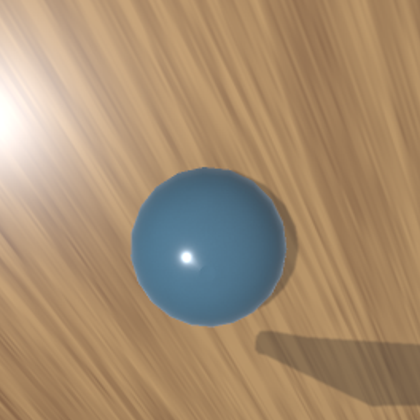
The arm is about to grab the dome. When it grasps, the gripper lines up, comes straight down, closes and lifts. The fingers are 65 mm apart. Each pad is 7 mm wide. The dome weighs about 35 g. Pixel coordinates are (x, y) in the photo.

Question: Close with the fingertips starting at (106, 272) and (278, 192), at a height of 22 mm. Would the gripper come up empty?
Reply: Yes
